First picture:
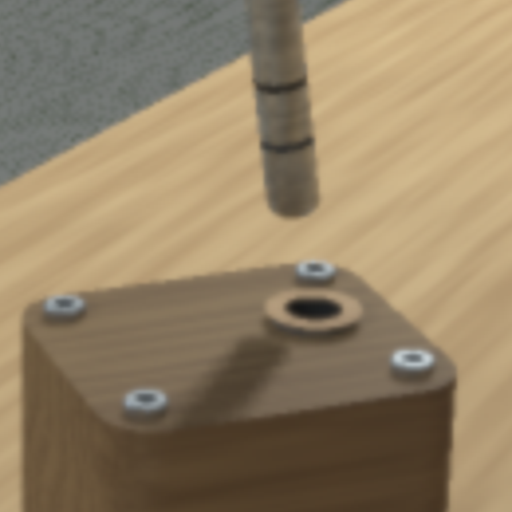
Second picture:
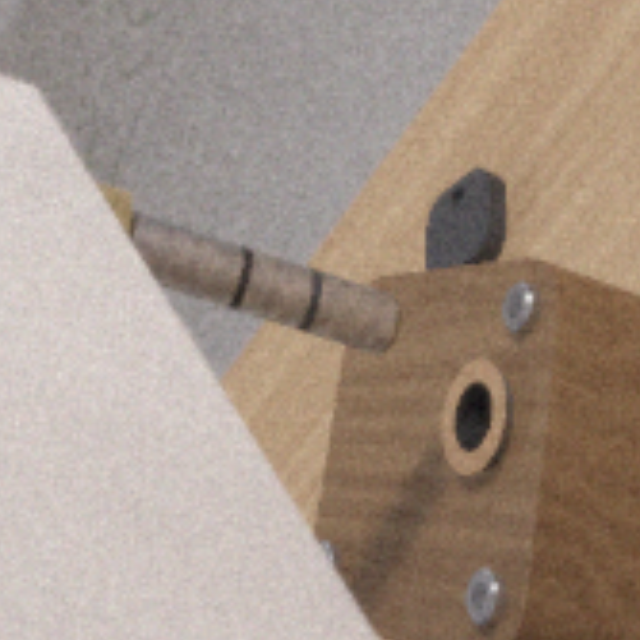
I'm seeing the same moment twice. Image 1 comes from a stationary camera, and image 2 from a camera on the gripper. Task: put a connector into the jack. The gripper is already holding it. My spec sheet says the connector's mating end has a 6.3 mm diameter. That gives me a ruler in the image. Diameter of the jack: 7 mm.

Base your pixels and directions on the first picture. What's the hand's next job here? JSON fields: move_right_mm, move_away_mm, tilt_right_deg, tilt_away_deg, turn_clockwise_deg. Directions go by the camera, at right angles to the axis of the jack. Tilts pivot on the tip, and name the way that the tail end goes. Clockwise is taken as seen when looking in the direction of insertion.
{"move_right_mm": 2.7, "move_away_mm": -5.3, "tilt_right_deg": 8, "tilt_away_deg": 3, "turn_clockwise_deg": 0}
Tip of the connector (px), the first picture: (294, 210)
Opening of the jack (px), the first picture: (313, 308)
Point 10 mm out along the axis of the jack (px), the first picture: (316, 230)
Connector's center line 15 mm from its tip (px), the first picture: (282, 94)
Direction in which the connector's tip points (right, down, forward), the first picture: [0.14, 0.89, 0.43]
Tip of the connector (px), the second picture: (392, 327)
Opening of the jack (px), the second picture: (473, 416)
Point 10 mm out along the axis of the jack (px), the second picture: (387, 387)
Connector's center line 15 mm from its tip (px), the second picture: (255, 283)
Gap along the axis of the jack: 10 mm
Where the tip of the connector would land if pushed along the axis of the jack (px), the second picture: (479, 356)
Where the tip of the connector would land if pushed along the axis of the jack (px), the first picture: (291, 289)
